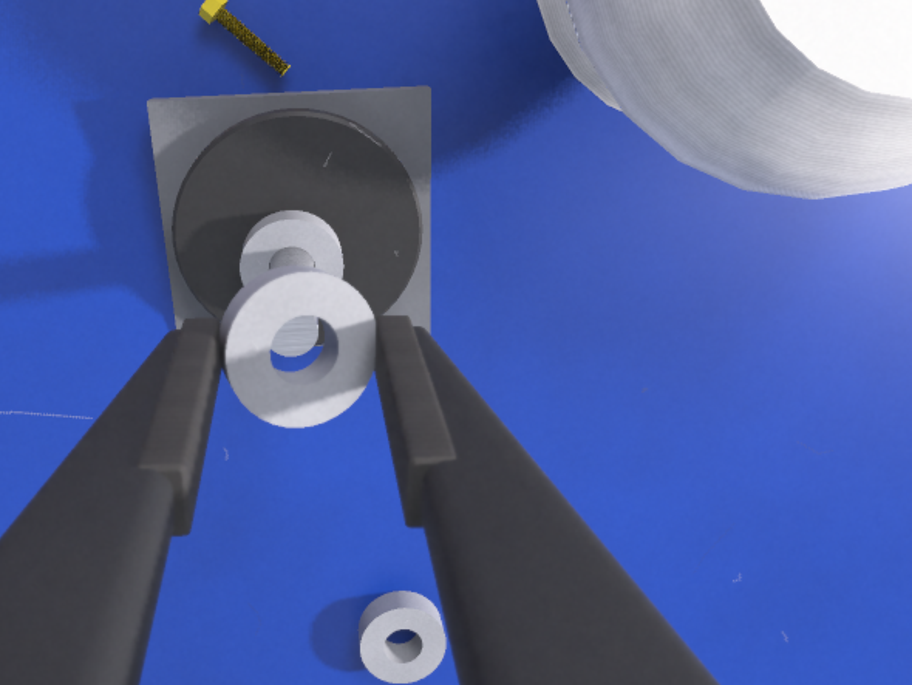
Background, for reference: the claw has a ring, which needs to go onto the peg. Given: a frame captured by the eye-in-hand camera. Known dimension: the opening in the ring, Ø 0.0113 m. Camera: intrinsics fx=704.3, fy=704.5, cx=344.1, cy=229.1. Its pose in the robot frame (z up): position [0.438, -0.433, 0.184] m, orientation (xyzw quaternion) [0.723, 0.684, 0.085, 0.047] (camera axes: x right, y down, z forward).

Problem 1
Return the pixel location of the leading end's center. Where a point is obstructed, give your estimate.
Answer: (292, 338)
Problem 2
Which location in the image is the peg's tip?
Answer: (291, 332)
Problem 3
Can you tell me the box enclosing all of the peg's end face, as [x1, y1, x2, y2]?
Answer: [263, 307, 318, 356]
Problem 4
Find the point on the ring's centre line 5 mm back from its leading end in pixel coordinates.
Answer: (300, 346)
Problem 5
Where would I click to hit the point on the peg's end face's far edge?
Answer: (290, 356)
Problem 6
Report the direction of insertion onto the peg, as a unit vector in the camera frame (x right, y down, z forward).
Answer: [-0.07, -0.33, 0.94]
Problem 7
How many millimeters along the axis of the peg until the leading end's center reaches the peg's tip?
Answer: 20 mm
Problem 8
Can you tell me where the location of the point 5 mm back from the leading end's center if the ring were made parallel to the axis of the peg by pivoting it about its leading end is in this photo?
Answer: (292, 353)
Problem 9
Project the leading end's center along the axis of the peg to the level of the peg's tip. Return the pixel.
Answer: (293, 290)
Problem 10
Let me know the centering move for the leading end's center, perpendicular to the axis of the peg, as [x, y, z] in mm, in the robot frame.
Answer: [8.9, -1.0, -1.4]
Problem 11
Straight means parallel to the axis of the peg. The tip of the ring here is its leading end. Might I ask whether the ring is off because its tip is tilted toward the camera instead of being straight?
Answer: No
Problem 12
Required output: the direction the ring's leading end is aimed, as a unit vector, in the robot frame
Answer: [0.06, -0.28, -0.96]
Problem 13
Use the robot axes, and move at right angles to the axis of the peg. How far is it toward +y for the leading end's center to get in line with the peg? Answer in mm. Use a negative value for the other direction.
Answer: -1
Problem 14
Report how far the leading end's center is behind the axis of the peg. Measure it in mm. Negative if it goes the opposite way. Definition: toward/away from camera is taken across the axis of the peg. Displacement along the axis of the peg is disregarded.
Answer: -9
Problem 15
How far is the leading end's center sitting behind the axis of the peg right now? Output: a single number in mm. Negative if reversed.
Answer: -9
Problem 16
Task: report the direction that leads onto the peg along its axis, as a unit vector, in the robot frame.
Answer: [-0.15, 0.00, -0.99]
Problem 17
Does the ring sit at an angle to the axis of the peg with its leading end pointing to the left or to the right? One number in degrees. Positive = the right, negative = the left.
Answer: -15
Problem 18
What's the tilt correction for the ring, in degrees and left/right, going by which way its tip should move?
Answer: 15° right
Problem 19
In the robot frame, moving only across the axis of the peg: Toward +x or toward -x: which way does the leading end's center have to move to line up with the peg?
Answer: +x
